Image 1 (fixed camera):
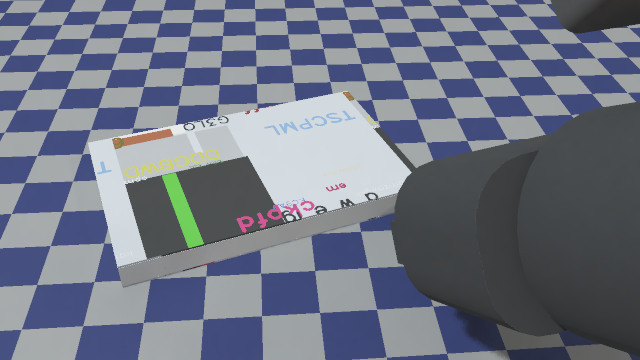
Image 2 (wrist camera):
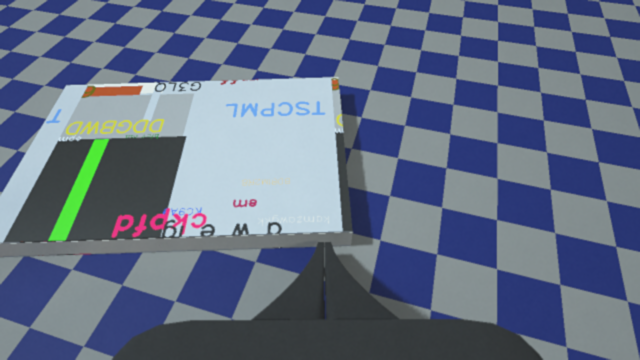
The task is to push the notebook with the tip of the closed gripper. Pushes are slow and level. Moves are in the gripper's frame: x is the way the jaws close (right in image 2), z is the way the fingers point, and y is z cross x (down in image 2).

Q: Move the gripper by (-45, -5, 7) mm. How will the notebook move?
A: It slides along with almost no turn.
